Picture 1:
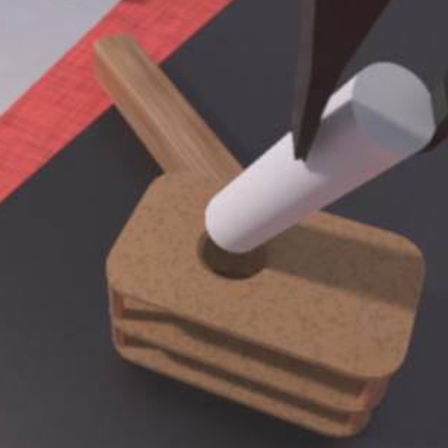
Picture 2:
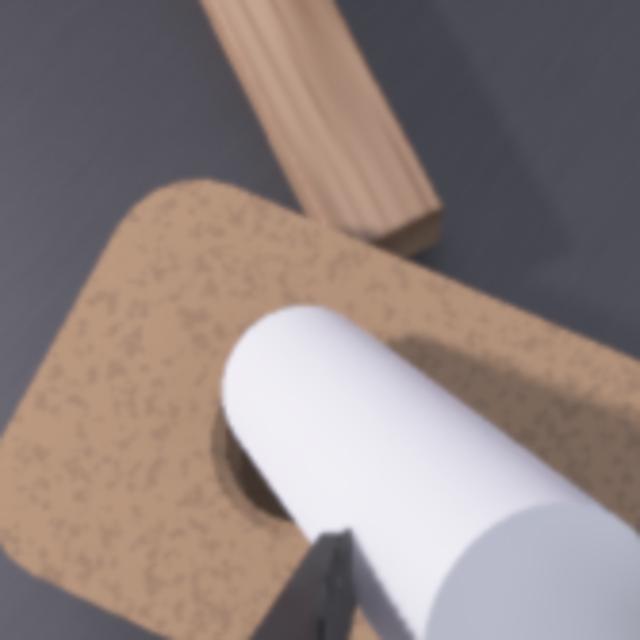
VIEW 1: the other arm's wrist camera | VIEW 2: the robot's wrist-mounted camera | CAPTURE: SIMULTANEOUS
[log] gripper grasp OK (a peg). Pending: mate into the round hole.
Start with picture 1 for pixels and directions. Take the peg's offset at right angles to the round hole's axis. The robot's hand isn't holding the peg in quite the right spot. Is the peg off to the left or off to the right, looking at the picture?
It's off to the left.
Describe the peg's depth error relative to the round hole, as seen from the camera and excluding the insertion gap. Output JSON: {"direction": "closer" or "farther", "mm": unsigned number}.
{"direction": "farther", "mm": 5.8}
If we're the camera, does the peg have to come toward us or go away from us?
toward us
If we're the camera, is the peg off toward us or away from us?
away from us
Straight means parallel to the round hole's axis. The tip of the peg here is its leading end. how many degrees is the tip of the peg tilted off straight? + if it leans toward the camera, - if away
-20°
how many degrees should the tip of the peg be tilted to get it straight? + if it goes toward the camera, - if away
+20°
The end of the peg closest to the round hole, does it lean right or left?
It leans left.
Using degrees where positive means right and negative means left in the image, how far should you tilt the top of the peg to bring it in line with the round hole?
-21°
